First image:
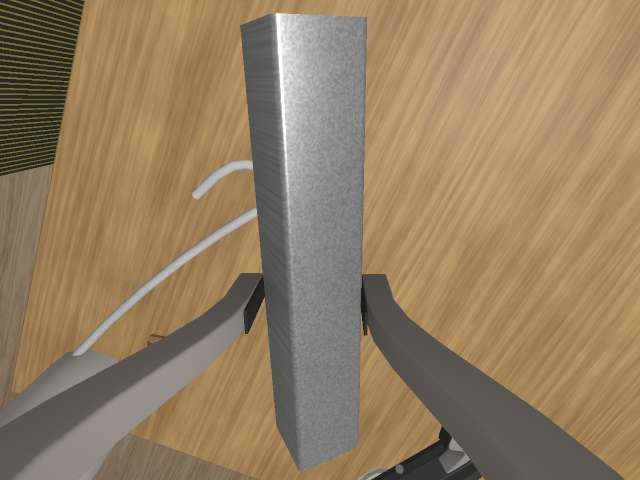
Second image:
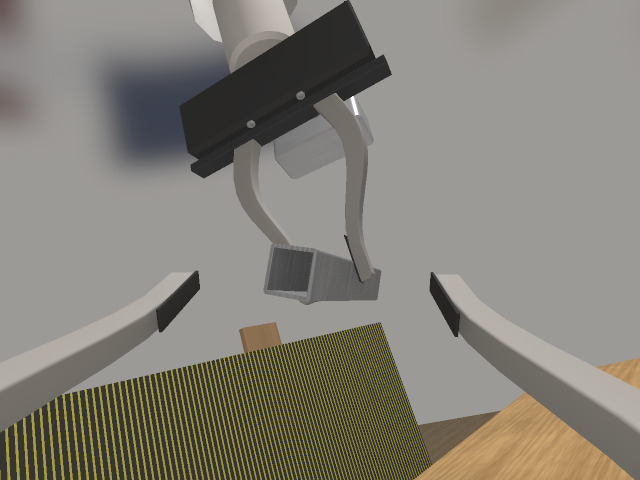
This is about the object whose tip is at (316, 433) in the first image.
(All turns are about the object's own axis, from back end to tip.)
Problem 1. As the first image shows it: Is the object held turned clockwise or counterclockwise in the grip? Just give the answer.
counterclockwise

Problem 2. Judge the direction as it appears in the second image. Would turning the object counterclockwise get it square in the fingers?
yes

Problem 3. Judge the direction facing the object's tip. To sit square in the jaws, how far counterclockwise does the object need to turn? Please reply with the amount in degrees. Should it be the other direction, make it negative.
30
